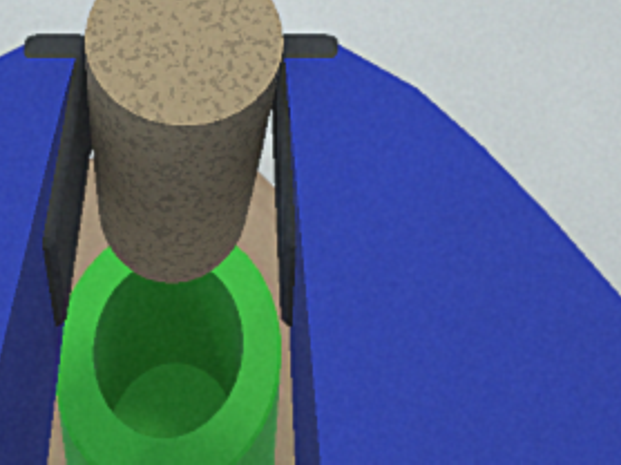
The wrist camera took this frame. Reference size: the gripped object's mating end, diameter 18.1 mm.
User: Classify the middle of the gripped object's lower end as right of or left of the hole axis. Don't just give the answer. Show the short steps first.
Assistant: Lower end at (173, 198), hole at (168, 340)
Gap along the axis ≈ 27.8 mm
Pushed straight in, it lands at (177, 336)
Its miss has a component of 8.7 px right
Scale that way ≈ 8.16 px/mm
Offset = 8.7 / 8.16 = 1.1 mm
So: right
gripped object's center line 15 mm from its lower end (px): (179, 107)
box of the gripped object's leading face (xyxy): [98, 126, 247, 282]
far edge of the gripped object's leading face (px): (171, 126)
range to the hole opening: 13.9 cm
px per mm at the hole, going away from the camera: 9.7
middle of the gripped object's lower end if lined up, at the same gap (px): (164, 202)
